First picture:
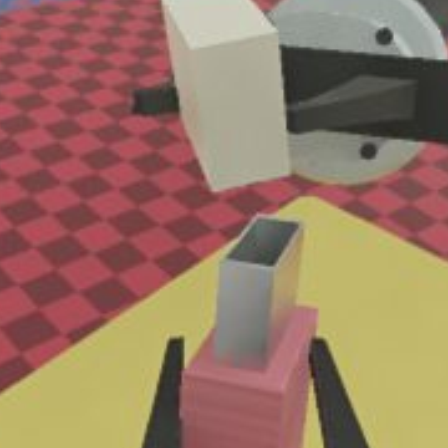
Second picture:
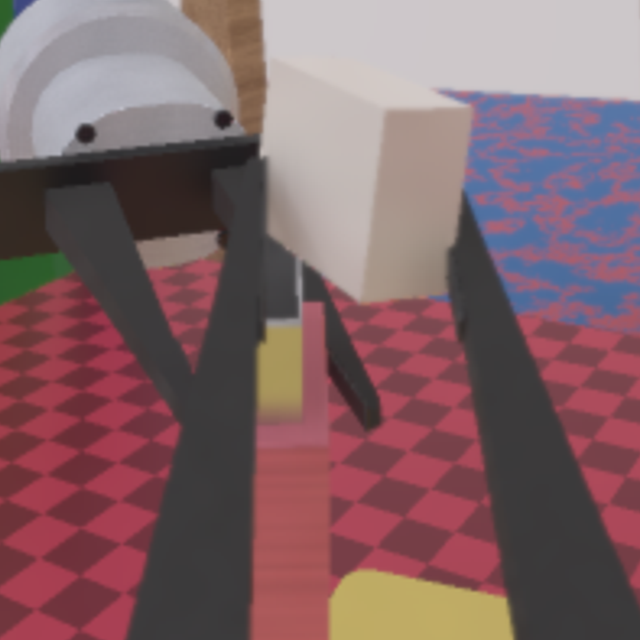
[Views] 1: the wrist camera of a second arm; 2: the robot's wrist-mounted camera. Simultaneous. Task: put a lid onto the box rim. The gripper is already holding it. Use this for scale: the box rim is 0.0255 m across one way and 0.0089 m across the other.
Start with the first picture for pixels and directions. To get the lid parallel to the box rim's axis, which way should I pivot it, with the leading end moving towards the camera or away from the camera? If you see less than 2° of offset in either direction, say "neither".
towards

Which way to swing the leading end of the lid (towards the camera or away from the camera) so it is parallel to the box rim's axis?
towards
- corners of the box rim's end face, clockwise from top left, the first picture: (257, 213), (305, 221), (274, 271), (219, 261)

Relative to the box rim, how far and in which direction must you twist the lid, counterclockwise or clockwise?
Twist it 28° clockwise.

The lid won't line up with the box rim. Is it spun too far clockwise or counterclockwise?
It's spun 28° too far counterclockwise.

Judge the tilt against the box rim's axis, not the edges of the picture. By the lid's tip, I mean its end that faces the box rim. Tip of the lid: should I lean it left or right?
Left.

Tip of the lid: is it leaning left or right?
Right.

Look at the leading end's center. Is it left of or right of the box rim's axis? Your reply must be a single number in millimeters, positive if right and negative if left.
-7

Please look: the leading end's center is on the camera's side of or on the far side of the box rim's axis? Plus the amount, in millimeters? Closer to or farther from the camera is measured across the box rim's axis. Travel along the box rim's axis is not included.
15 mm to the far side
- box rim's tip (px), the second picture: (272, 272)
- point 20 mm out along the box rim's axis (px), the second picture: (269, 159)

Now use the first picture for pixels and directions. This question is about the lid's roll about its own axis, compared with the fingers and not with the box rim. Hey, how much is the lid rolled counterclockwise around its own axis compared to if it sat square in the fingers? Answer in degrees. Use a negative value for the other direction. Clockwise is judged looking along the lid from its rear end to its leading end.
28
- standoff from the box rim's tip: 12 mm
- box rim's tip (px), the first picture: (265, 240)
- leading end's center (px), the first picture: (231, 146)
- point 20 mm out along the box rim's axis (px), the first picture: (276, 123)
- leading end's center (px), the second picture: (343, 257)
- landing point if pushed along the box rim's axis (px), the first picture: (227, 208)
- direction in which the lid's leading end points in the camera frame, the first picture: [0.14, 0.82, 0.55]
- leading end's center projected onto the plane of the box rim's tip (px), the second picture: (343, 326)
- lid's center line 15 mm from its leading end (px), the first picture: (221, 68)

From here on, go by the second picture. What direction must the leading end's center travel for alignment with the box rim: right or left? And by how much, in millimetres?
10 mm left

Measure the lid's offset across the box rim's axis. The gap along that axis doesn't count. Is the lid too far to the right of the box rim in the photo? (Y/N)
Y

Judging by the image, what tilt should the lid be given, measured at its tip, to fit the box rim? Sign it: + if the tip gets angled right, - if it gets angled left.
7°

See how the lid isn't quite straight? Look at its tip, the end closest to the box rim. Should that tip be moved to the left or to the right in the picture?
Right
